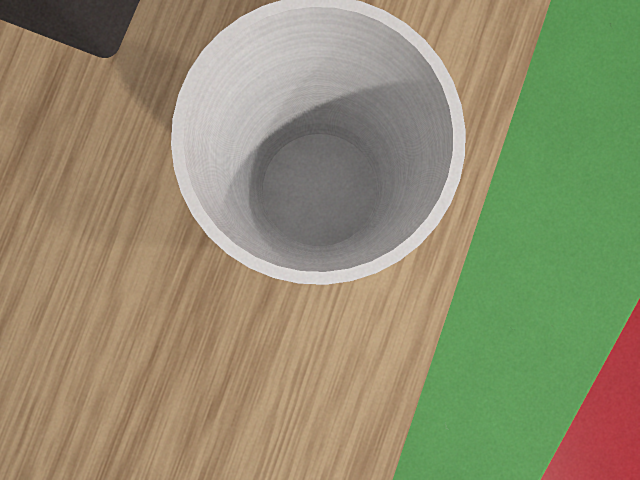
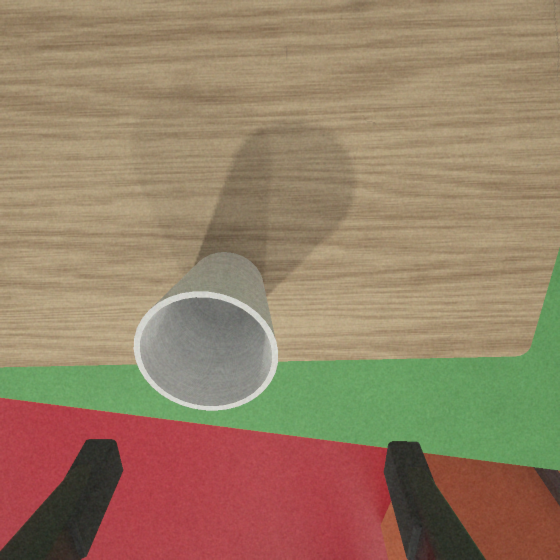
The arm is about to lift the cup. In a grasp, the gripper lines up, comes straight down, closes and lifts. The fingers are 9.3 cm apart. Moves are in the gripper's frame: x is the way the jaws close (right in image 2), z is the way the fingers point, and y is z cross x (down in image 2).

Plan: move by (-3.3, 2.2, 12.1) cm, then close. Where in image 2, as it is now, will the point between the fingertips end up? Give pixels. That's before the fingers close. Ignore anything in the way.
(216, 326)

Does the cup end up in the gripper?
Yes.

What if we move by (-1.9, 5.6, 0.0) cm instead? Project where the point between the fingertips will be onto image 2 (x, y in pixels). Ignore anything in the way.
(211, 552)

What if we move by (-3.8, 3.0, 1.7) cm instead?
(167, 472)
